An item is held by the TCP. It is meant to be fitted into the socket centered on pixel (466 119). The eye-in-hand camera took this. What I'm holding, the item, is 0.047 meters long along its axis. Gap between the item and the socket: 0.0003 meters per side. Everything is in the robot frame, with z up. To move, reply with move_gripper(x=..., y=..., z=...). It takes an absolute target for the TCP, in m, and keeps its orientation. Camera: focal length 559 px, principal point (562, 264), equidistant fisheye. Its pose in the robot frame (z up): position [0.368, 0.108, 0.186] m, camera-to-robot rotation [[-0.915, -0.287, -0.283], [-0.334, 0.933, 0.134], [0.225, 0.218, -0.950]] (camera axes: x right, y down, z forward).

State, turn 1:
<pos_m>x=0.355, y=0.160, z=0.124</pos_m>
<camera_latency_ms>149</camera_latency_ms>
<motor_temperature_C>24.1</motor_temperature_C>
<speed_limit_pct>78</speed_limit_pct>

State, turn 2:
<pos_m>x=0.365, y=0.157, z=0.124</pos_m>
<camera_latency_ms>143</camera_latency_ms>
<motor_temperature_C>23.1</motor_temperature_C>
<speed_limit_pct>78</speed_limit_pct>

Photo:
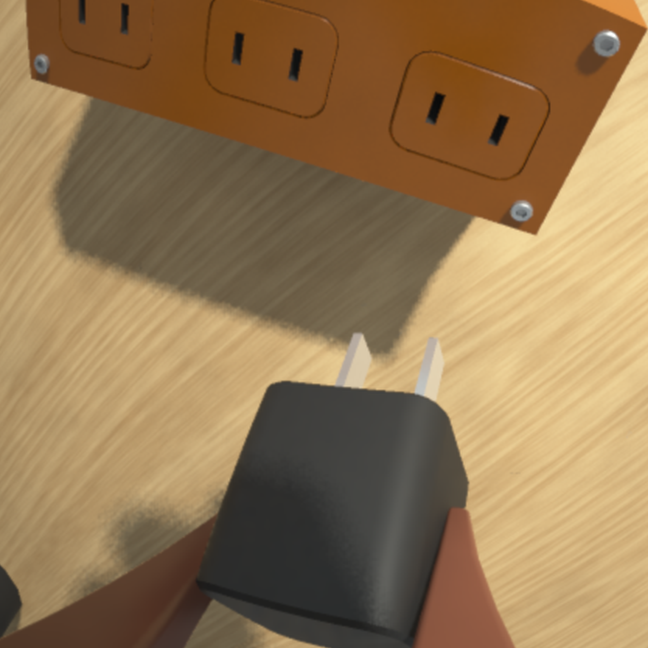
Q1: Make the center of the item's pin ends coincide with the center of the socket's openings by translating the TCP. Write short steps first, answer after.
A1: Now at x=0.365, y=0.157, z=0.124
Move by x=0.000, y=-0.039, z=-0.021
x: 0.365 + 0.000 = 0.365
y: 0.157 - 0.039 = 0.118
z: 0.124 - 0.021 = 0.103
Final answer: move_gripper(x=0.365, y=0.118, z=0.103)
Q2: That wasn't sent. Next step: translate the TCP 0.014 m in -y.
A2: move_gripper(x=0.365, y=0.143, z=0.124)
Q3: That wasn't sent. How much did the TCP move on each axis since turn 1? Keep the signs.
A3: x=0.010, y=-0.003, z=0.000
